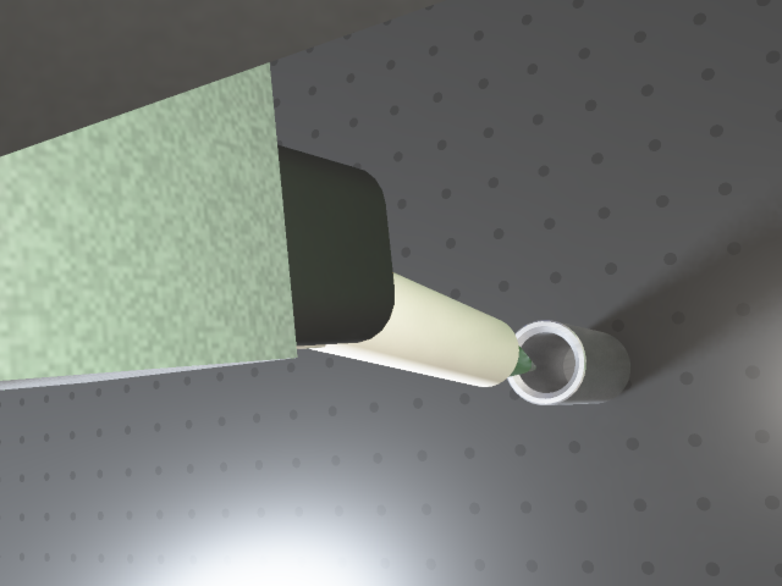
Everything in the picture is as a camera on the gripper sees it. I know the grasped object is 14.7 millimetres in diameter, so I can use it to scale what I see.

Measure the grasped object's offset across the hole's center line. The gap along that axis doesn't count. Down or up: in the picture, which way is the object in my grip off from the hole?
down

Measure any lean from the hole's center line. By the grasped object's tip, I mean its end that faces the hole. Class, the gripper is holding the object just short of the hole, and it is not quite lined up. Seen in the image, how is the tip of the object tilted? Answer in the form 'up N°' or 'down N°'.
down 4.4°

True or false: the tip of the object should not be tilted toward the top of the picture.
False

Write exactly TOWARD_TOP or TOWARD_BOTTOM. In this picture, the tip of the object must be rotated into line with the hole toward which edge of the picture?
TOWARD_TOP

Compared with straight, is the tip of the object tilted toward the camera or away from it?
The tip is tilted 2.5° away from the camera.
